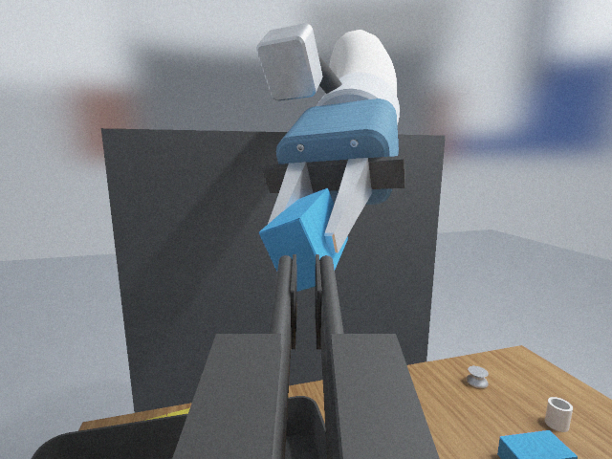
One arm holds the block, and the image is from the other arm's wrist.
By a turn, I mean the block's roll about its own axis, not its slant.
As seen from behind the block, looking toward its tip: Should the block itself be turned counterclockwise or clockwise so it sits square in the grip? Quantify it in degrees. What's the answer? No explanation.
Counterclockwise, 17°
